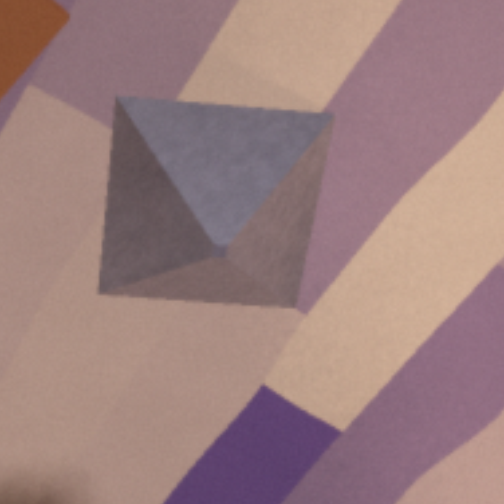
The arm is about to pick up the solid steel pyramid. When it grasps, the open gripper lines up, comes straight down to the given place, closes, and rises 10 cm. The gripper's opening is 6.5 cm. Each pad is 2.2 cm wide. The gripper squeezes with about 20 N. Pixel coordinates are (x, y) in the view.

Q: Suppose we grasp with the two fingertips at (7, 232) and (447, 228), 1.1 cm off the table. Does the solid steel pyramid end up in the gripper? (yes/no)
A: no
